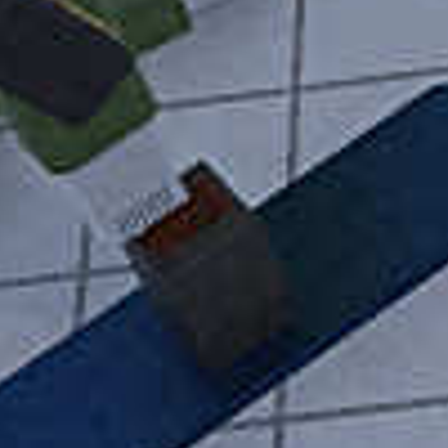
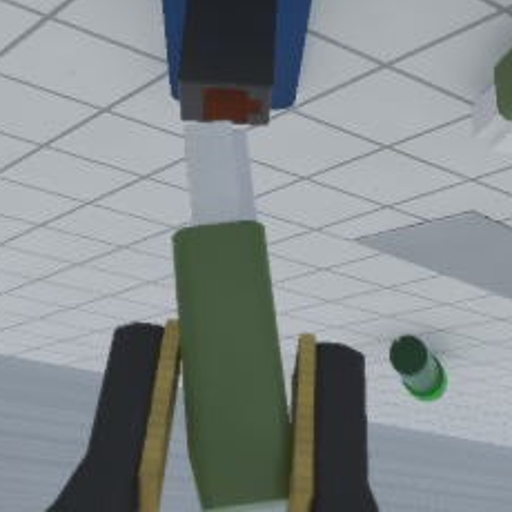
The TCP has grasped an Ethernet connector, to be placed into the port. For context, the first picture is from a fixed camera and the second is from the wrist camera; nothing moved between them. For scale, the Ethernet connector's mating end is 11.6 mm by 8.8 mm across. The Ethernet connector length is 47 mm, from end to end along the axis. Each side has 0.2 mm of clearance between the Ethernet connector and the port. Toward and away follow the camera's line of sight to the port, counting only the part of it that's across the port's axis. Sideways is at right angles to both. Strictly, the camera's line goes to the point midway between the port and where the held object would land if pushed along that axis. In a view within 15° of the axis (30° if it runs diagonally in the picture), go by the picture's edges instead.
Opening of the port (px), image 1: [183, 218]
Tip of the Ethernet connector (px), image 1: [139, 213]
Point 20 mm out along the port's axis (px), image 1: [136, 118]
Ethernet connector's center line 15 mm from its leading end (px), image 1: [91, 127]
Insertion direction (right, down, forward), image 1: [0.12, 0.56, 0.82]
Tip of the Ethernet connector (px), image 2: [207, 138]
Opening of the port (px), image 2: [224, 105]
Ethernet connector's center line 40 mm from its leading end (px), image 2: [238, 441]
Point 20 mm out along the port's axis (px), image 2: [215, 233]
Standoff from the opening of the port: 8 mm
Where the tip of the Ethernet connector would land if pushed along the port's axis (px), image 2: [211, 89]
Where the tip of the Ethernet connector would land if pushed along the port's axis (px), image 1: [158, 250]
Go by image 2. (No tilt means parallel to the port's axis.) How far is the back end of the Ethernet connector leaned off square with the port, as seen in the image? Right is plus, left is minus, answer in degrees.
10.0°
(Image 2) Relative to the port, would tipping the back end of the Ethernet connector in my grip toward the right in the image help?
No
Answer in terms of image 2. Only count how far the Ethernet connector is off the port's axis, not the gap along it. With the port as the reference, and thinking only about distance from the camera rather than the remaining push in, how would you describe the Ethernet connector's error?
Closer to the camera than the target
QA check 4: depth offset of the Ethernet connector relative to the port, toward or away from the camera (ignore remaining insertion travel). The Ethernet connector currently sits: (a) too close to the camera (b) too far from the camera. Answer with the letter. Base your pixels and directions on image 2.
a
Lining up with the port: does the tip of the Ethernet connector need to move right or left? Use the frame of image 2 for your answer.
Right
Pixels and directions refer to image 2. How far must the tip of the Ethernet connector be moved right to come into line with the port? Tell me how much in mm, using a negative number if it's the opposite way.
2
